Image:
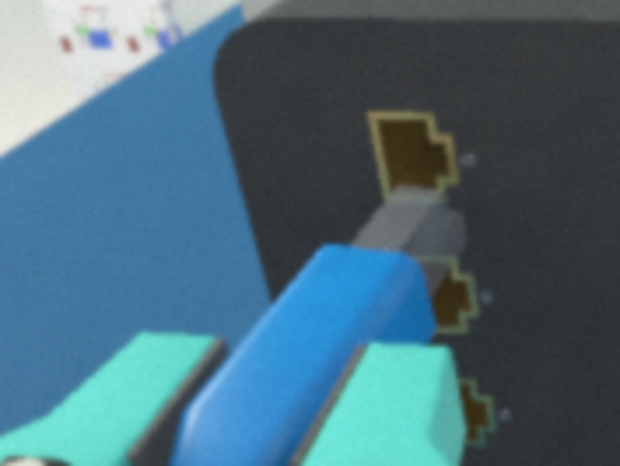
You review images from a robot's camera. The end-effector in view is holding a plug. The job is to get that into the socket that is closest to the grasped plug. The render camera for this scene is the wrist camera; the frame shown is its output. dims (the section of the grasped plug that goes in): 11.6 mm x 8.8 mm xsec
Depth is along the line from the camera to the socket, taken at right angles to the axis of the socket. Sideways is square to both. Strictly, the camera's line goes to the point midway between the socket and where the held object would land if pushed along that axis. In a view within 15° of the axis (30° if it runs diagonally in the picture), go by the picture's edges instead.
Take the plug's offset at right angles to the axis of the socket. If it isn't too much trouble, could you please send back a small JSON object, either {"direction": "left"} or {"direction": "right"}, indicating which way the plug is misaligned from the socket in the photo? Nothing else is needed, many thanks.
{"direction": "right"}
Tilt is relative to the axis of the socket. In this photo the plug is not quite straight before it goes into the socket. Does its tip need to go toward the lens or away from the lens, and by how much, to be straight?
Away from the lens, 9°
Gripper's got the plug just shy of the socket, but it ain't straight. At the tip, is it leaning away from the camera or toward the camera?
Toward
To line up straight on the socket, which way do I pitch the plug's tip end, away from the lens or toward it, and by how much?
Away from the lens, 9°
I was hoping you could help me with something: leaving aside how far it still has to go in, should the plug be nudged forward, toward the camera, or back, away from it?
forward
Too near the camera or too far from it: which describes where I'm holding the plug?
Too far from it.
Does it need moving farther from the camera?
No.
